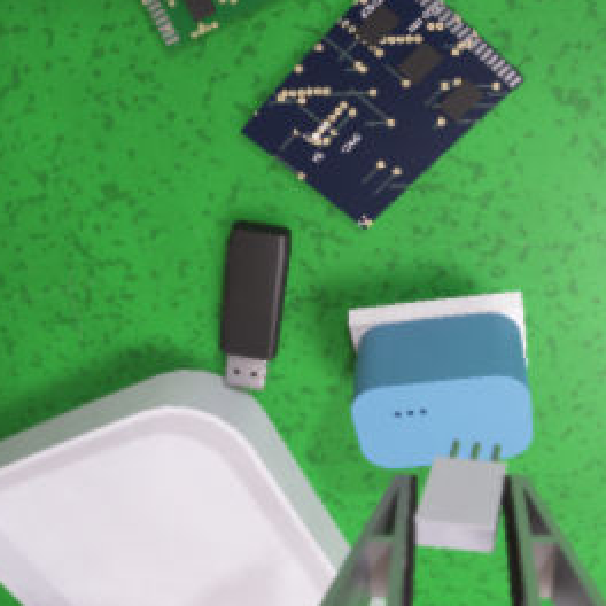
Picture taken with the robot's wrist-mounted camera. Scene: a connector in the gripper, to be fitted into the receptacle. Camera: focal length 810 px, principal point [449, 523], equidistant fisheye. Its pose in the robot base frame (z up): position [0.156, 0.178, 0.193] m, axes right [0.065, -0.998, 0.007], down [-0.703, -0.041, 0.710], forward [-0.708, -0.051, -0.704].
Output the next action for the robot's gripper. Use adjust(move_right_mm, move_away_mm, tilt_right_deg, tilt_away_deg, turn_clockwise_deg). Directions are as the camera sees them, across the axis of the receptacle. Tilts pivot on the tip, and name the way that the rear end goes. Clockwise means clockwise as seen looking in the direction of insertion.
adjust(-14.0, 51.7, 10, 17, -7)

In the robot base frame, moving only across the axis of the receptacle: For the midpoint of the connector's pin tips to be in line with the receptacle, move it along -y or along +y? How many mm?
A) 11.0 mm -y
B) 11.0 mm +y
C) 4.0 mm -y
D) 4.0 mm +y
B

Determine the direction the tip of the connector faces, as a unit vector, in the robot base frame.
[-0.18, -0.17, -0.97]

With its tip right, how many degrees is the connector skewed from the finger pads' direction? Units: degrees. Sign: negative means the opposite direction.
8

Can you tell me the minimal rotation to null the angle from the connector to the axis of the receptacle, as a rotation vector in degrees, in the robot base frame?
[11, -16, 1]

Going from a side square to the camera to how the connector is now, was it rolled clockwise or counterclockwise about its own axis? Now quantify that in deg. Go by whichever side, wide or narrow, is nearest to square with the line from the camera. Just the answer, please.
10 degrees counterclockwise
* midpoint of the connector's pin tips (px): [477, 445]
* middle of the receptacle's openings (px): [409, 413]
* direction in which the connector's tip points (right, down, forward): [0.15, -0.55, 0.82]

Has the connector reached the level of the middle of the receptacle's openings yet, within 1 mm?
no
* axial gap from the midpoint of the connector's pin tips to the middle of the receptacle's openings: 63.9 mm
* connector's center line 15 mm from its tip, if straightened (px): [480, 512]
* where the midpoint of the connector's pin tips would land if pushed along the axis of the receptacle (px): [465, 249]
